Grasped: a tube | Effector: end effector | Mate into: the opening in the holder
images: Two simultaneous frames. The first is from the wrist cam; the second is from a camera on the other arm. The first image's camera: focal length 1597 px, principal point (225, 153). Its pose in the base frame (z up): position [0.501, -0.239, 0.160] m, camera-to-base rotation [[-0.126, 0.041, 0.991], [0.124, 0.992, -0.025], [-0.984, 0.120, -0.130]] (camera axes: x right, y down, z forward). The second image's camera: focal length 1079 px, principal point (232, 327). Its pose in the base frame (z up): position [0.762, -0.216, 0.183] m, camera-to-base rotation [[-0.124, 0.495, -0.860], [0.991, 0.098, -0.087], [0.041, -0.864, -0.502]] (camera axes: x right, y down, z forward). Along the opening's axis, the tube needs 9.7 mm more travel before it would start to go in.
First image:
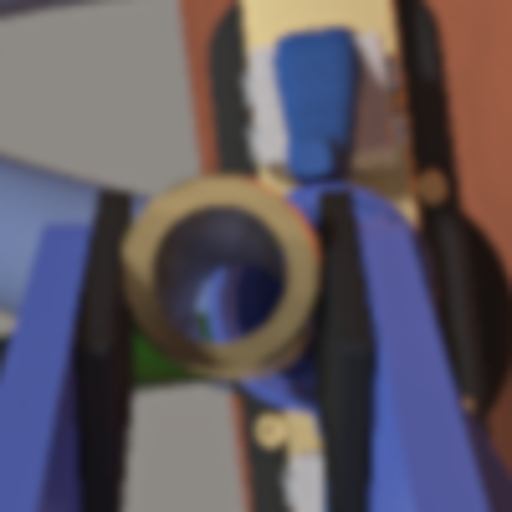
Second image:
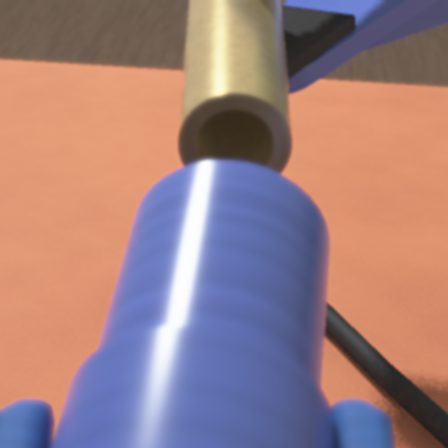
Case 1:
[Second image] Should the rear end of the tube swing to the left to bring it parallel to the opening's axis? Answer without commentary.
no
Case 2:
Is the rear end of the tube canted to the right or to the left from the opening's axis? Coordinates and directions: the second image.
left
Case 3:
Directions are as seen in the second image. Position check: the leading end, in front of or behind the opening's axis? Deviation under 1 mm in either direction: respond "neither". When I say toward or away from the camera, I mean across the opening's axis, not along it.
in front
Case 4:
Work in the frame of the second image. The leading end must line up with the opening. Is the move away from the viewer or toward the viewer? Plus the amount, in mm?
away, 6 mm
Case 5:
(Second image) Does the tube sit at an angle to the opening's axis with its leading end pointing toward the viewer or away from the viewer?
toward
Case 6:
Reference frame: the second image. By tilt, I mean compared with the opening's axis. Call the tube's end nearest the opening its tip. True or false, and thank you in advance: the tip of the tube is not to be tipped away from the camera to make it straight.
False
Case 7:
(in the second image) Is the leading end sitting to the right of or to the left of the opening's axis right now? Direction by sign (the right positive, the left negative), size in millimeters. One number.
-1
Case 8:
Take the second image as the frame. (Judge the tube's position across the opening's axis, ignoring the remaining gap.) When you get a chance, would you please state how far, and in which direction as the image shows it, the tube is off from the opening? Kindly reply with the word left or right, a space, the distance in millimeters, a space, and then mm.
left 1 mm
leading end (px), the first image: (244, 311)
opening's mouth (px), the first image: (315, 304)
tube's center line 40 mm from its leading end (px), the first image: (225, 281)
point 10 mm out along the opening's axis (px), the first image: (309, 311)
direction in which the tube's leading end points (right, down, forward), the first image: [0.04, 0.15, 0.99]
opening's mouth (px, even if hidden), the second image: (230, 242)
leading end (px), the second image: (235, 145)
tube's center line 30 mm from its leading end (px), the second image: (235, 32)
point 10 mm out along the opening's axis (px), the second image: (240, 187)
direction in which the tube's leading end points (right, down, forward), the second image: [0.00, 0.63, -0.78]
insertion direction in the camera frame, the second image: [-0.11, 0.69, -0.72]
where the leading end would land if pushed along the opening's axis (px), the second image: (225, 197)
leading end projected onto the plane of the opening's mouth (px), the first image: (254, 304)
